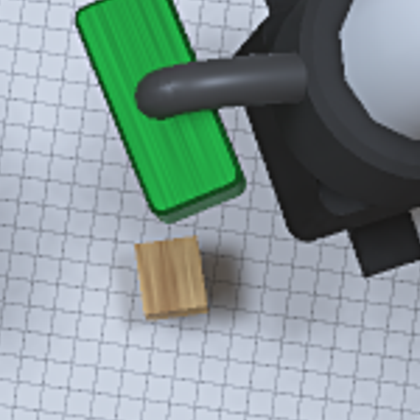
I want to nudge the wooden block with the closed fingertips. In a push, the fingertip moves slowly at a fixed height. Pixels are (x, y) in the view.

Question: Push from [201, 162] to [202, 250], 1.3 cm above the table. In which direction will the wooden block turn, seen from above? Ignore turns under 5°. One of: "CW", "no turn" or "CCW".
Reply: CW
